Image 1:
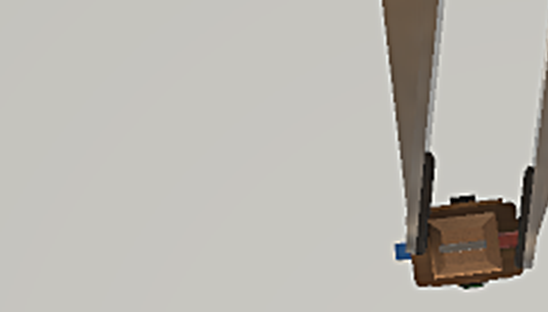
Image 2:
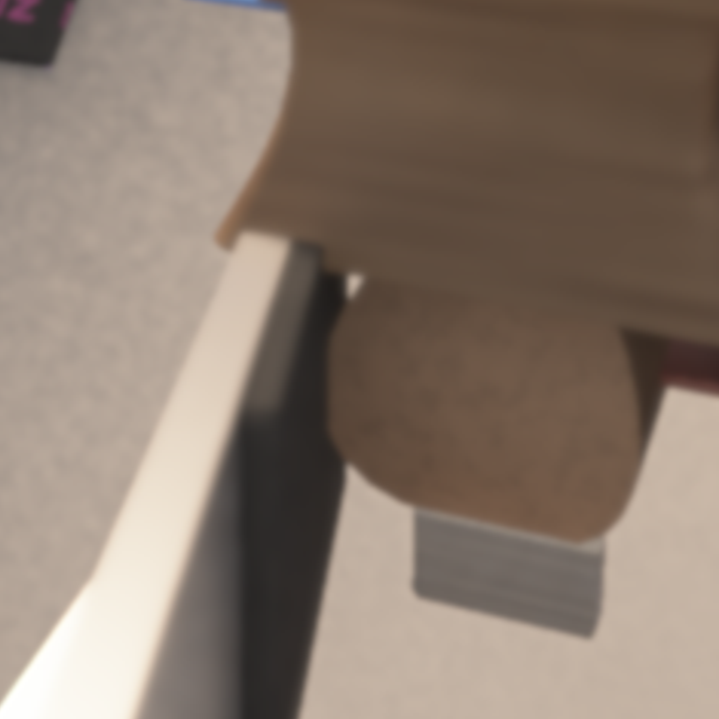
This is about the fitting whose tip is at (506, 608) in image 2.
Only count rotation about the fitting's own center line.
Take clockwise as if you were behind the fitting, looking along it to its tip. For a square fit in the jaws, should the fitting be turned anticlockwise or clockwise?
anticlockwise
